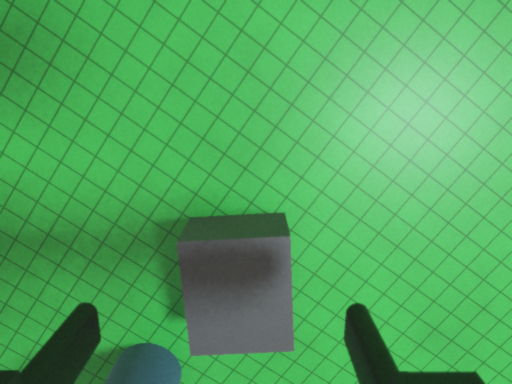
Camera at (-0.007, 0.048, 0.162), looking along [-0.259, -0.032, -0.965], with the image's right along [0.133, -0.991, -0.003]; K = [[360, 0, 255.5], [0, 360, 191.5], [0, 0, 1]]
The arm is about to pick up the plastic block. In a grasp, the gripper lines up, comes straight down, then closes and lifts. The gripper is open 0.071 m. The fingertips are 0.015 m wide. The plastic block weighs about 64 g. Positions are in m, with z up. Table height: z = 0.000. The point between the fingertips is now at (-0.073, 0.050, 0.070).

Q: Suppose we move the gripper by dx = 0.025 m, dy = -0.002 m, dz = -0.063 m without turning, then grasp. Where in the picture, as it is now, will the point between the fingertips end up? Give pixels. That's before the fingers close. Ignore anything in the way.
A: (245, 187)

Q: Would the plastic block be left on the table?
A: Yes
